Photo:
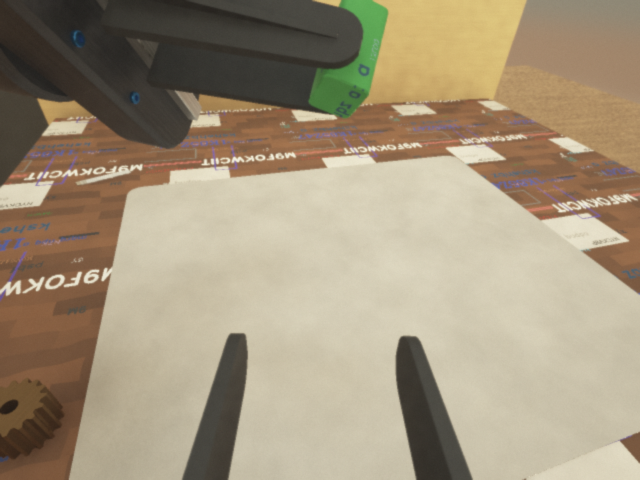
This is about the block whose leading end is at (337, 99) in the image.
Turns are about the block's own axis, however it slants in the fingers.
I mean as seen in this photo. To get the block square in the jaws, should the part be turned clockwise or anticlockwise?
anticlockwise
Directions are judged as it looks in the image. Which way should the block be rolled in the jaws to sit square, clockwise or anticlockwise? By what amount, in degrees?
anticlockwise, 20°
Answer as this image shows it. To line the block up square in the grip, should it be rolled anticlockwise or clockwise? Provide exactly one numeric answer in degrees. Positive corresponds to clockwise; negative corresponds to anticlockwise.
-20
